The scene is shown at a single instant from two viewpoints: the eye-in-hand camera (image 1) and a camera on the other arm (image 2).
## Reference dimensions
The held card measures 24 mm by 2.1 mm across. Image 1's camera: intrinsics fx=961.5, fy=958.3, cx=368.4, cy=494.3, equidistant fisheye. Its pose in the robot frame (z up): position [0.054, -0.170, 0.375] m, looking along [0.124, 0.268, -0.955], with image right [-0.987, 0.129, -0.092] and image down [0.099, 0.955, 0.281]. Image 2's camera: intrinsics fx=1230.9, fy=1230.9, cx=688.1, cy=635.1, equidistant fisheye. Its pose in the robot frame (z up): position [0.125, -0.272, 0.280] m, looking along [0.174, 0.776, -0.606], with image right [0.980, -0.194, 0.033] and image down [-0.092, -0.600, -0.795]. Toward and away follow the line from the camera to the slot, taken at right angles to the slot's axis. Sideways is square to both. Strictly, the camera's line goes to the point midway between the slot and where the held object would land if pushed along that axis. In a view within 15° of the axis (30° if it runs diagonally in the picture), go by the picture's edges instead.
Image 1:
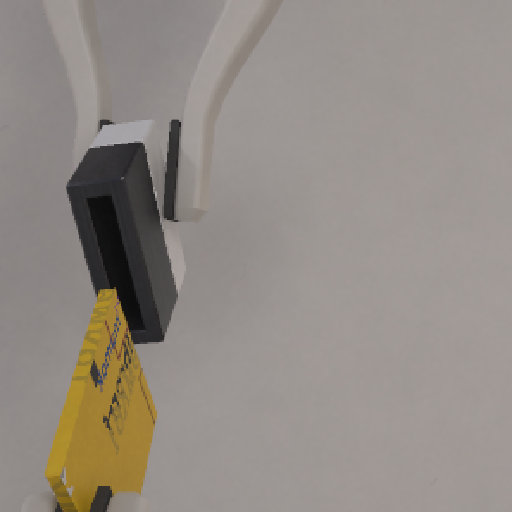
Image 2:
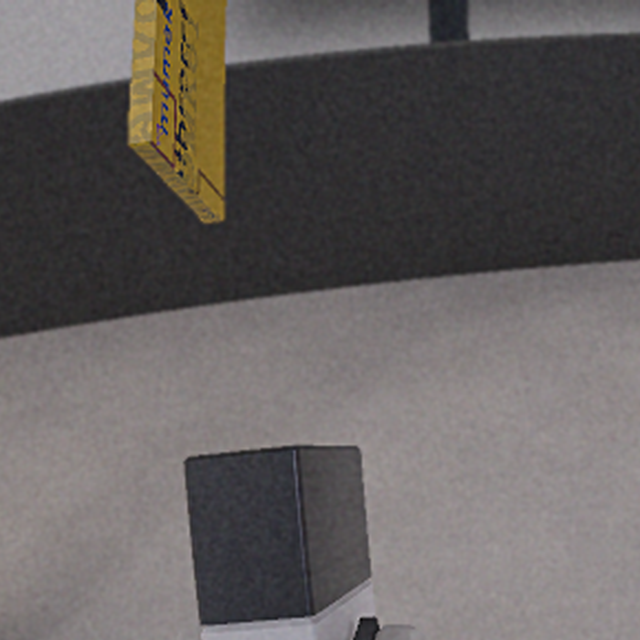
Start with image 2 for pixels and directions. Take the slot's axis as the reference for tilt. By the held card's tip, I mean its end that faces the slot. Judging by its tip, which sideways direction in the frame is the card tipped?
Left
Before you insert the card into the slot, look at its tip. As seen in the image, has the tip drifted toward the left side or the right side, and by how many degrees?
The left side, 2 degrees
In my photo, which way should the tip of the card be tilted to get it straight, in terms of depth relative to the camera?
Away from the camera
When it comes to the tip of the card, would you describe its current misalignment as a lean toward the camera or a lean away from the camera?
Toward
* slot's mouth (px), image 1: (116, 267)
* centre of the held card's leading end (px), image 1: (130, 353)
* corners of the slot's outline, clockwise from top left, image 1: (85, 199), (110, 196), (144, 330), (121, 332)
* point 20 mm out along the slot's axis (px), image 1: (85, 338)
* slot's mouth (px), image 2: (282, 450)
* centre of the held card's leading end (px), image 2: (180, 187)
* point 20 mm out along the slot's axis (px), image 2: (269, 237)
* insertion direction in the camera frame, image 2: [0.06, 0.99, 0.16]
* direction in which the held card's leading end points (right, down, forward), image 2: [0.08, 1.00, 0.05]
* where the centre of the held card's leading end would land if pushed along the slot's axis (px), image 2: (194, 459)
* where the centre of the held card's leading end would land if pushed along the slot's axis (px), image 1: (164, 258)
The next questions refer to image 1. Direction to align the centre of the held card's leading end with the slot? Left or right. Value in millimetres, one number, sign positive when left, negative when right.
6.8
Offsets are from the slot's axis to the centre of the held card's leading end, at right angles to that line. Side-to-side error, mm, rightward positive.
6.8 mm
